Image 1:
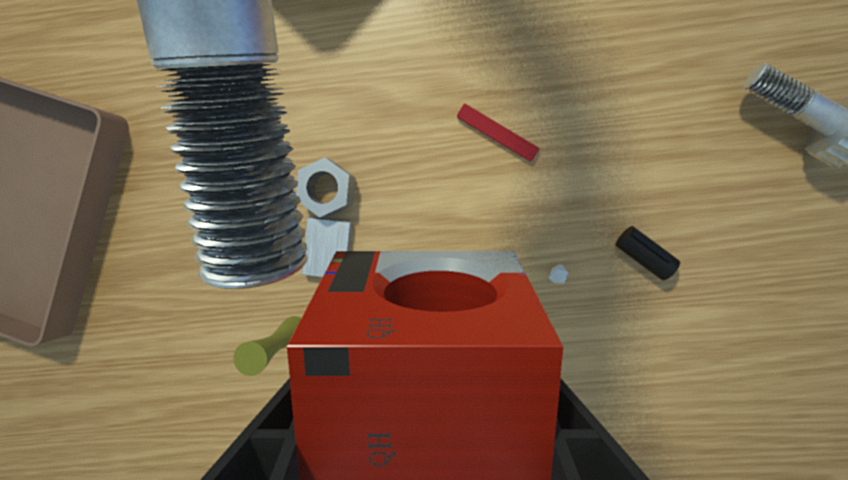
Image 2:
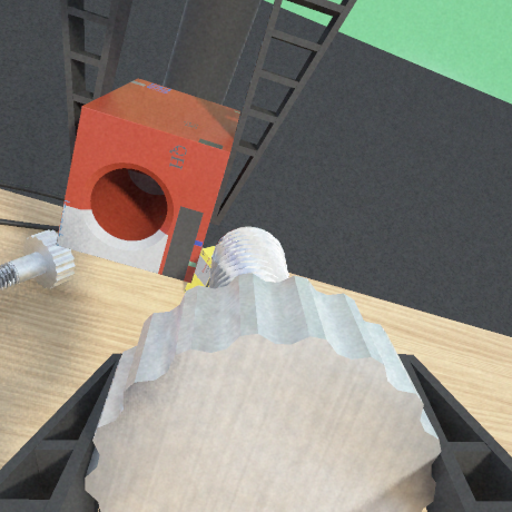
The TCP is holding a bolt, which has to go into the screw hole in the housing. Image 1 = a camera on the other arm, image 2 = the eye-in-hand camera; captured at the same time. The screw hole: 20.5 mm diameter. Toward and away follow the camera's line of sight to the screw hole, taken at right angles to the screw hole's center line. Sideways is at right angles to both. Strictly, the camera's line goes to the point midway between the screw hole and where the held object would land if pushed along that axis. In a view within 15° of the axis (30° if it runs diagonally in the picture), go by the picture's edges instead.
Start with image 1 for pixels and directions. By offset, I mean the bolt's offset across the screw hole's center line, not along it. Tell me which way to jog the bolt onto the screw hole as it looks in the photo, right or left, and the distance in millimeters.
Right, 33.4 millimeters
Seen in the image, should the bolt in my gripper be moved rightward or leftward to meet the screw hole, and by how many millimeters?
Rightward, 33.4 mm
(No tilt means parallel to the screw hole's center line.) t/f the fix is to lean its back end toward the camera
false
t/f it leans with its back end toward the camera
true
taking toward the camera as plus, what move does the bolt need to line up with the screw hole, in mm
+9.9 mm
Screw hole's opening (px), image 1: x=440, y=281
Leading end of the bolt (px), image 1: x=255, y=267
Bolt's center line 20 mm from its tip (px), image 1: x=236, y=162
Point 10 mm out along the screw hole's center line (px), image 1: x=440, y=228
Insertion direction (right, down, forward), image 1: [0.00, 0.95, 0.31]
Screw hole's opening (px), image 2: x=127, y=208
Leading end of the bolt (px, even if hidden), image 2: x=247, y=259
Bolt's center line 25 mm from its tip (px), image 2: x=251, y=301
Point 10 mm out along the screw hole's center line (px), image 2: x=117, y=221
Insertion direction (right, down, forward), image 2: [0.00, -0.38, 0.92]
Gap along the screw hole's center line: 1.0 mm
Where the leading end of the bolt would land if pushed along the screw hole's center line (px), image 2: x=247, y=257
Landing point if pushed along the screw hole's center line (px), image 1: x=256, y=272
